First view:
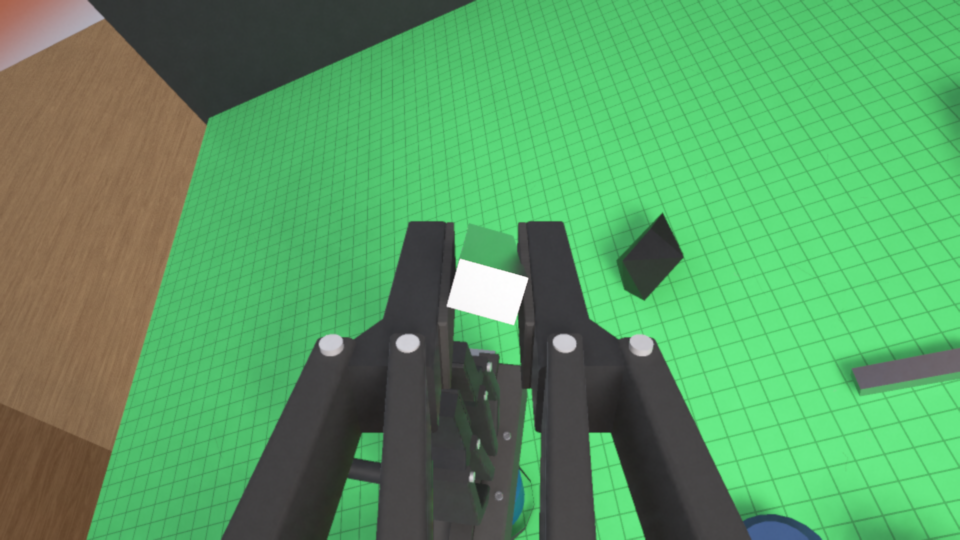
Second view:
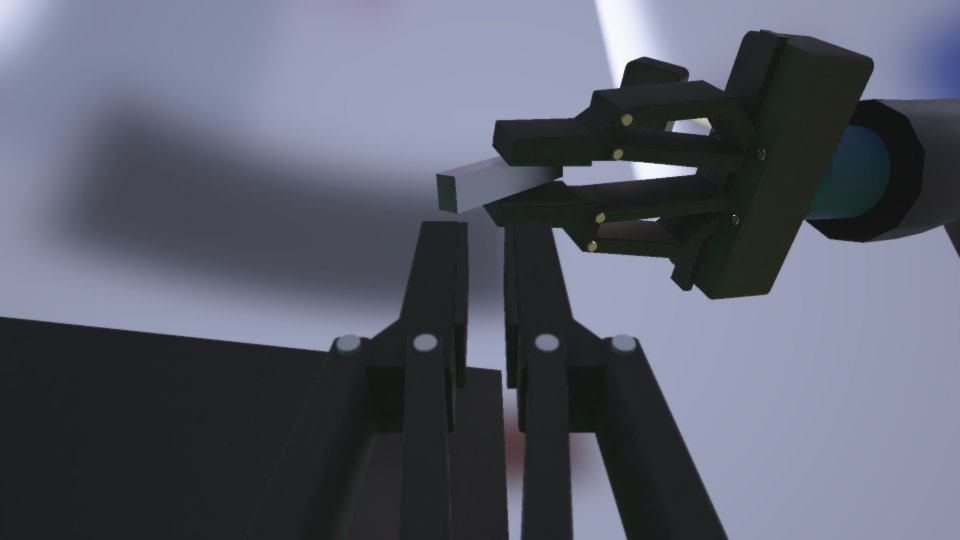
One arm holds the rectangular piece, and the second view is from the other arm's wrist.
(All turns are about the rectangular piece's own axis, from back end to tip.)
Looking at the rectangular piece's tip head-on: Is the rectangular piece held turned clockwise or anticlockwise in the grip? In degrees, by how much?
Anticlockwise, 16°
